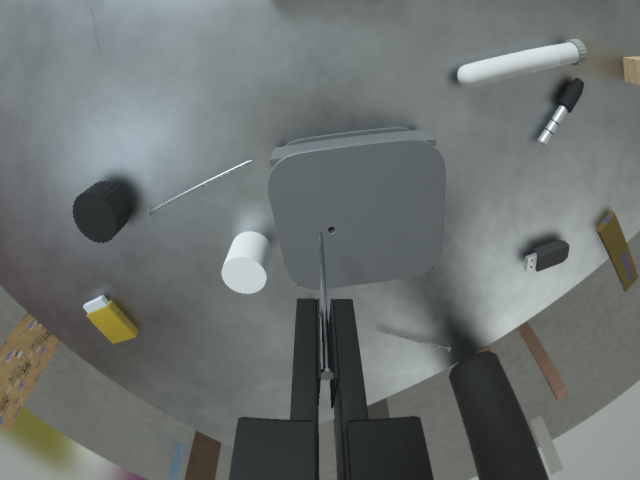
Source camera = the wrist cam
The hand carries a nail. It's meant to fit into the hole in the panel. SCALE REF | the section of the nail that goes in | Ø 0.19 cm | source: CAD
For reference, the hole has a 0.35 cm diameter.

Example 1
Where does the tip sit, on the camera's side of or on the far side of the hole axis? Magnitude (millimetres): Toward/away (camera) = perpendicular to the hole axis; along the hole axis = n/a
6.8 mm to the camera's side
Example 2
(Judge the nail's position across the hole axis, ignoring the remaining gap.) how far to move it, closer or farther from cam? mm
farther, 6.8 mm
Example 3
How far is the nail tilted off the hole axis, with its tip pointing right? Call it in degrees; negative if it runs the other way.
0.0
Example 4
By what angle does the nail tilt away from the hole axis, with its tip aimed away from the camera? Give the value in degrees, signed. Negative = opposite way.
0.0
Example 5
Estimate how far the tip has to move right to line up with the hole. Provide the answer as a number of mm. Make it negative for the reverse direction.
5.1
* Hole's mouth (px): [331, 230]
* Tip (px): [321, 232]
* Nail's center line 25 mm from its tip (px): [322, 263]
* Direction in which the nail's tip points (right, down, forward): [0.00, -0.51, 0.86]
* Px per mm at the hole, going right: 2.0
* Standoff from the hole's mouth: 13.1 mm
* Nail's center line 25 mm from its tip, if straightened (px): [322, 263]
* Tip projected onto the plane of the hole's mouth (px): [320, 219]
